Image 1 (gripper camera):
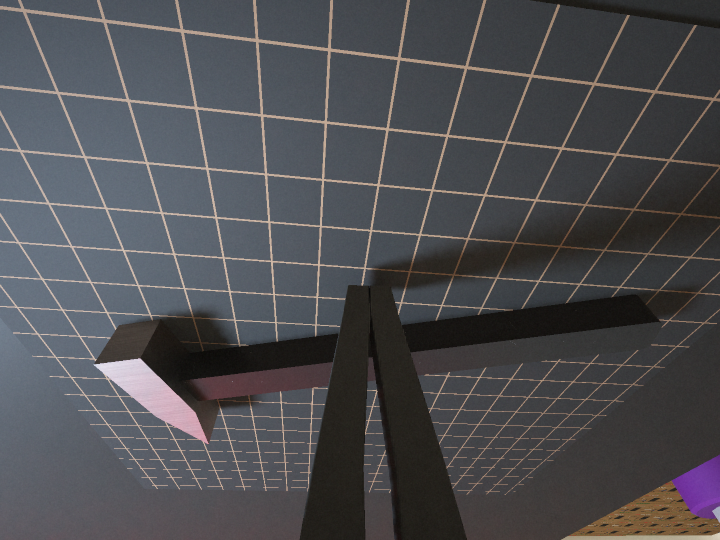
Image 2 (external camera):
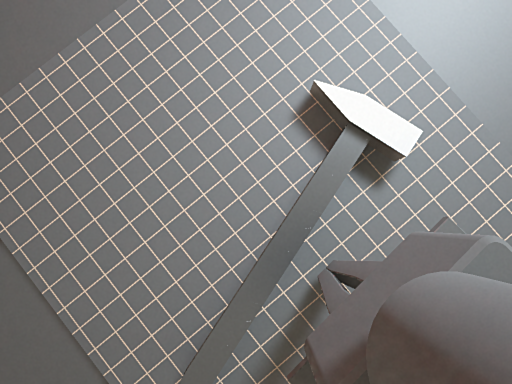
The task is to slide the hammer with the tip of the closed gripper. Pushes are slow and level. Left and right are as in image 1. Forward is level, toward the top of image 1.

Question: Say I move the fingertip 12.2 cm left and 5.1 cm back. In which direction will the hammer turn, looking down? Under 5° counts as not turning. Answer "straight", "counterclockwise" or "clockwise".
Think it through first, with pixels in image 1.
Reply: The push goes from [368, 296] to [142, 364].
In image 1, it goes mostly left.
The center of mass is at [202, 376]. Projected to the push's height, it's at [203, 372].
The push's line passes above the center of mass.
Pushing left, above the center of mass, turns it counterclockwise.
Answer: counterclockwise

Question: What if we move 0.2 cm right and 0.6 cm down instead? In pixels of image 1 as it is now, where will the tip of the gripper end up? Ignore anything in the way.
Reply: [372, 287]

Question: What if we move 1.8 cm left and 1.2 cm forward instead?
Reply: [325, 277]
